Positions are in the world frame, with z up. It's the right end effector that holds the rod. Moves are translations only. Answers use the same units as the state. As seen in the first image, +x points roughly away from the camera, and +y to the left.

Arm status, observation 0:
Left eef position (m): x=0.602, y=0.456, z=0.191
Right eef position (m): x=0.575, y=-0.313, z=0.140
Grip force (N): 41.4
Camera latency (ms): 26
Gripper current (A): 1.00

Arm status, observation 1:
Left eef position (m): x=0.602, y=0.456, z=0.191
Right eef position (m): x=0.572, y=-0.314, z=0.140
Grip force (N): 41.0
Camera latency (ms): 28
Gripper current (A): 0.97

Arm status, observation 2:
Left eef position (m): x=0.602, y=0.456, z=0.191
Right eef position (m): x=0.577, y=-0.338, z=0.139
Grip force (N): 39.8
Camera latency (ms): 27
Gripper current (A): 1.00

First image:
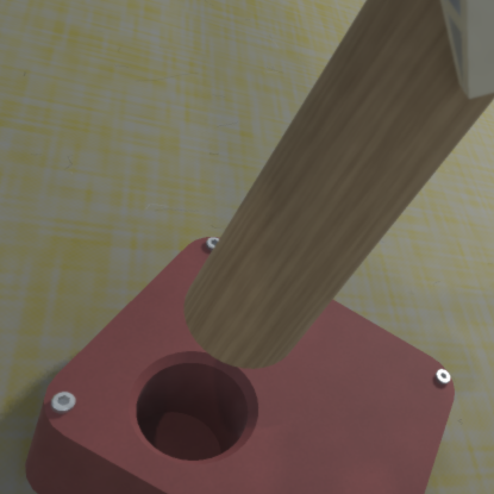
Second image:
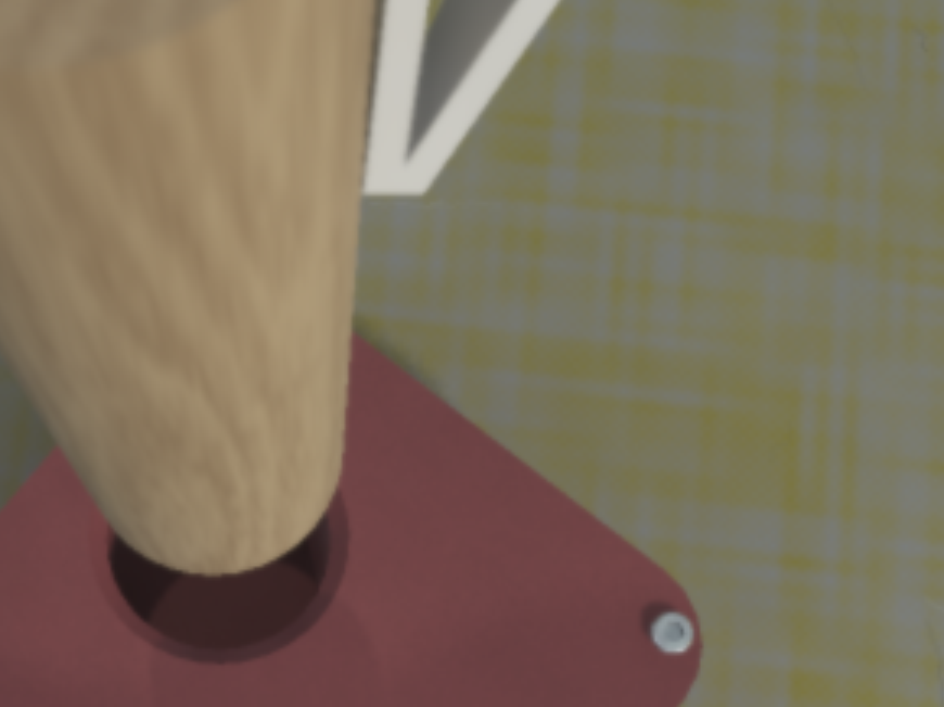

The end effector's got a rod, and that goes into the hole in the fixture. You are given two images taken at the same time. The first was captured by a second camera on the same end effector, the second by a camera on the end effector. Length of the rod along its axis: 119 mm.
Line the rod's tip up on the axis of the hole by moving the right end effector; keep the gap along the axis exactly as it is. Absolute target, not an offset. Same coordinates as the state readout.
x=0.578, y=-0.337, z=0.139
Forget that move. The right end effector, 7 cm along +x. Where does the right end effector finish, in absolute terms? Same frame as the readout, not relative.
x=0.647, y=-0.338, z=0.139
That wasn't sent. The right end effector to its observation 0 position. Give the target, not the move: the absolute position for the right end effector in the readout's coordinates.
x=0.575, y=-0.313, z=0.140
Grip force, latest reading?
39.8 N
